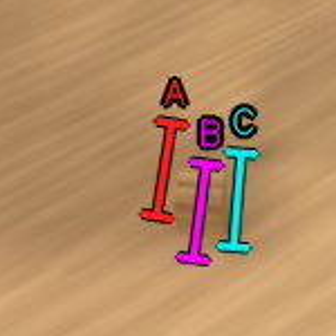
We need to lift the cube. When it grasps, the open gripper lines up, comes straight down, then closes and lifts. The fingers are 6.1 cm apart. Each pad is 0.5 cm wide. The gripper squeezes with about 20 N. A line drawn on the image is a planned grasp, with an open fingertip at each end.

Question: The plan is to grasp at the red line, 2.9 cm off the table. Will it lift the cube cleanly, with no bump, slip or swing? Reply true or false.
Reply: false
